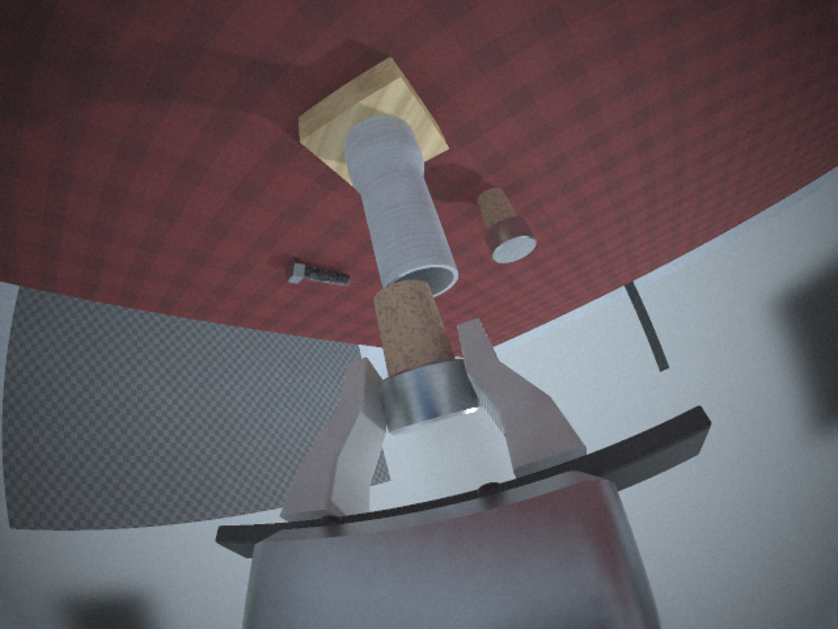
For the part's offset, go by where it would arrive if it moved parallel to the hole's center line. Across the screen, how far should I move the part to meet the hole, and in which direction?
7.5 mm to the right
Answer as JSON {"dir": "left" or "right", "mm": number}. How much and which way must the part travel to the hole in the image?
{"dir": "right", "mm": 7.5}
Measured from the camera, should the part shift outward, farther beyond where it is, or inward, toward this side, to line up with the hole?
Inward
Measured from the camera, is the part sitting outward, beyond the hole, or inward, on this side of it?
Outward
